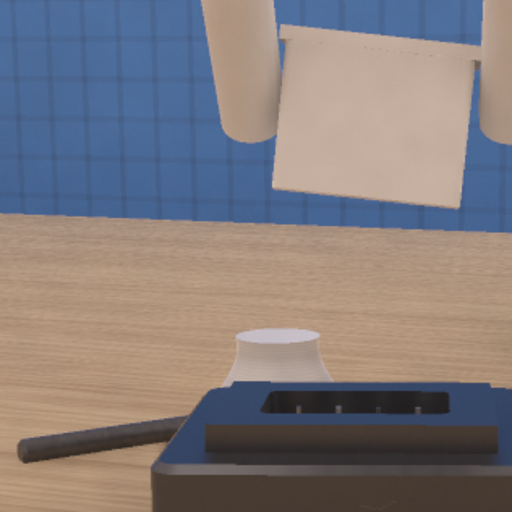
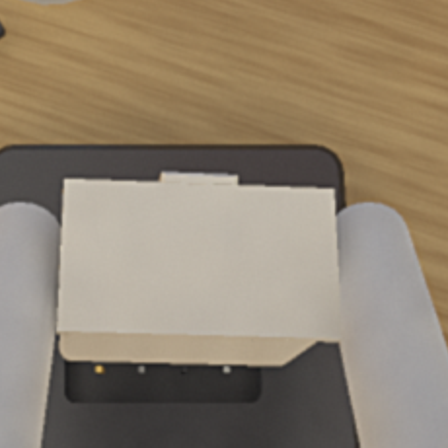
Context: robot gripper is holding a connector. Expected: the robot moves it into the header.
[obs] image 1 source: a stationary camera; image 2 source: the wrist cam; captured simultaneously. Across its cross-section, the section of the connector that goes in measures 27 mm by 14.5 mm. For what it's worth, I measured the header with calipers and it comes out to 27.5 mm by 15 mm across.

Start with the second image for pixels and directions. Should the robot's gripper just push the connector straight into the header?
No. Swing the connector's rear end 6° to the left and 5° toward the bottom of the picture, pivoting on its lower end. Shift the connector 1.6 mm to the left and 3.5 mm toward the bottom of the picture. Then slide it straight in.

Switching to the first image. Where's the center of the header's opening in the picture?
(357, 401)

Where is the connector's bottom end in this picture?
(368, 199)

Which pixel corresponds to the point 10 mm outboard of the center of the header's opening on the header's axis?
(356, 336)

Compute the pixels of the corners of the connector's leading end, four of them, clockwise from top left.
(270, 188), (282, 189), (458, 208), (459, 209)

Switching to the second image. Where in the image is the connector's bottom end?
(175, 298)

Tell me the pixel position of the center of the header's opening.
(162, 345)

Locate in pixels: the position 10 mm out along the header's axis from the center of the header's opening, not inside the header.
(162, 340)

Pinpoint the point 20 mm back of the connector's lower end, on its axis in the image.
(197, 263)

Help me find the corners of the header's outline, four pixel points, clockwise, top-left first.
(67, 289), (258, 289), (262, 403), (63, 403)

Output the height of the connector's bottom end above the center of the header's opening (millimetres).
29.9 mm

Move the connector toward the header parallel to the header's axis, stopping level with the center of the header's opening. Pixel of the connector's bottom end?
(173, 318)

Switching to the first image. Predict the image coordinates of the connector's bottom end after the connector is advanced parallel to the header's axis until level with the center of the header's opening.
(368, 396)

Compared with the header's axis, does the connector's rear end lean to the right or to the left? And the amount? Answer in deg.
Right, 6°

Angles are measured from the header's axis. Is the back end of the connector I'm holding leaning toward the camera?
No.
